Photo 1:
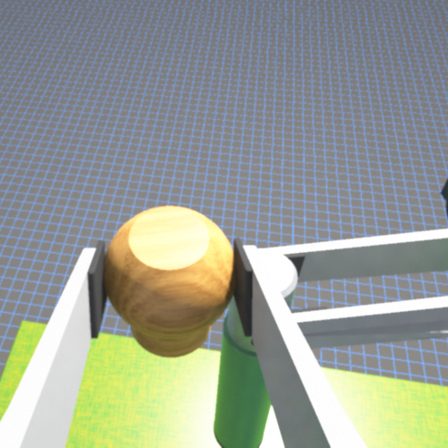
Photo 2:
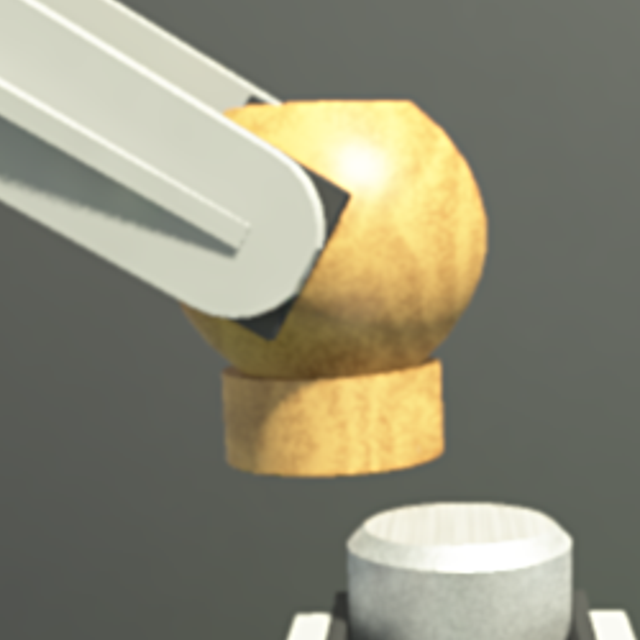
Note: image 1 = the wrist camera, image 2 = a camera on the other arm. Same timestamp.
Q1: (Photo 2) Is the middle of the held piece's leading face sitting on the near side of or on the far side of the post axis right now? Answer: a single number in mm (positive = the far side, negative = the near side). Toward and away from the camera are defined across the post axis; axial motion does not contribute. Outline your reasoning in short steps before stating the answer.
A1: Photo 2: leading end at (335,455), post at (459,524)
Photo 1: leading end at (170,320), post at (265,270)
Let g be the gap along the axis, d the offset away from photo 2's camera, and s the offset to the right in photo 2
s ≈ -15.1 mm
In photo 2 it looks 9.6 mm out along the axis: 0.97 g + 0.23 d + 0.01 s = 9.6
In photo 1 it looks -29.9 mm across the axis (right is positive): -0.9 d - 0.43 s = -29.9
Solving: g = 0.5 mm, d = 40.4 mm
=> 40.4
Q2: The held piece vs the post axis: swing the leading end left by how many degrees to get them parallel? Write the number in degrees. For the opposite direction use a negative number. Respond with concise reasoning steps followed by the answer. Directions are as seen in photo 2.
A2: Leading end at (335,455)
30 mm back along its center line: (324,235)
If it were straight, that would be at (329,235)
The difference has a component of 5.0 px left
At about 7.47 px/mm, that's 5.0 / 7.47 = 0.7 mm
Its rear end leans asin(0.7 / 30) = 1° that way, so its leading end points right
=> 1
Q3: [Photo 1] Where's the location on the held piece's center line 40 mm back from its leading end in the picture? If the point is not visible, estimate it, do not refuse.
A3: (169,251)
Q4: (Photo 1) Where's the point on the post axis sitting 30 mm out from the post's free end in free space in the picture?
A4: (274,217)
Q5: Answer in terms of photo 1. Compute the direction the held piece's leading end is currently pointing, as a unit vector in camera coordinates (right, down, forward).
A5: [0.04, 0.72, 0.70]
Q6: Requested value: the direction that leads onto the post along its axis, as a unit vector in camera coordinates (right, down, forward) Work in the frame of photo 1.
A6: [0.04, 0.73, 0.68]
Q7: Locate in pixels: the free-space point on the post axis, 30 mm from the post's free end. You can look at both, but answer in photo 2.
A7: (456,255)
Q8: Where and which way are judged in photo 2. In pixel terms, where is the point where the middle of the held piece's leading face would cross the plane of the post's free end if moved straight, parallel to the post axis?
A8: (335,458)
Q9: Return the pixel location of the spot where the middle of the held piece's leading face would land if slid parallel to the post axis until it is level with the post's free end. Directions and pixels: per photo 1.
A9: (170,321)
